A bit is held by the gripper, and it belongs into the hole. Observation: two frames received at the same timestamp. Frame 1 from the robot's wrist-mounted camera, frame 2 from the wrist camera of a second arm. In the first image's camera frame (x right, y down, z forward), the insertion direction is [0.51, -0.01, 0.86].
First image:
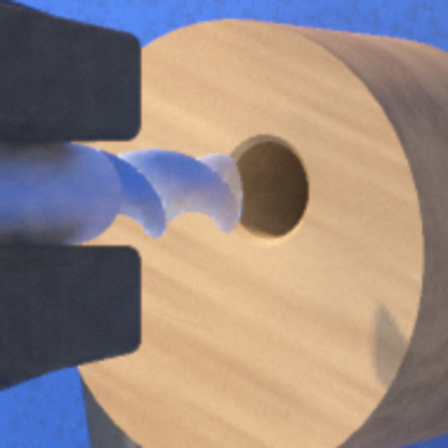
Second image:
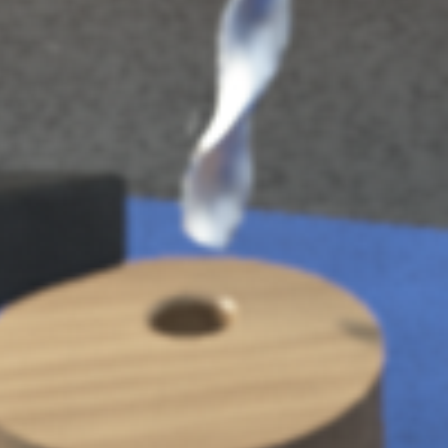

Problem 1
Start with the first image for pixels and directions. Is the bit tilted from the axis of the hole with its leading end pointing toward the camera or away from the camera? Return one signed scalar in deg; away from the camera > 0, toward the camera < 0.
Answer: 18

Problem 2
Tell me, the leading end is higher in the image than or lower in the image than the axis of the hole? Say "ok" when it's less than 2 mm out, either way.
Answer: ok

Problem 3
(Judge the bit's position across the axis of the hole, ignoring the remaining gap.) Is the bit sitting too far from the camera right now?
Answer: No

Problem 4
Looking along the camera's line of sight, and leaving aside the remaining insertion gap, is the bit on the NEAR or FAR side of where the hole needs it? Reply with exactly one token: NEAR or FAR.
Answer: NEAR
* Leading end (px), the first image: (225, 193)
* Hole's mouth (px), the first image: (264, 190)
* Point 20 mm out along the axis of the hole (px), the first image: (158, 191)
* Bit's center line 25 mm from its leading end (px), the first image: (145, 193)
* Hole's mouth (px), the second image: (190, 315)
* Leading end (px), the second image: (205, 236)
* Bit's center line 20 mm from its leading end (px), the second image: (238, 98)
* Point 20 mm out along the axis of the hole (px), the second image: (184, 183)
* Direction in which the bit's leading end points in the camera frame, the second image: [-0.24, 0.96, 0.16]
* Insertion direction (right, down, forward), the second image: [0.01, 0.94, 0.35]
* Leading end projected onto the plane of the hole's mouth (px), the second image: (208, 310)
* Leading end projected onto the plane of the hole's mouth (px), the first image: (282, 192)
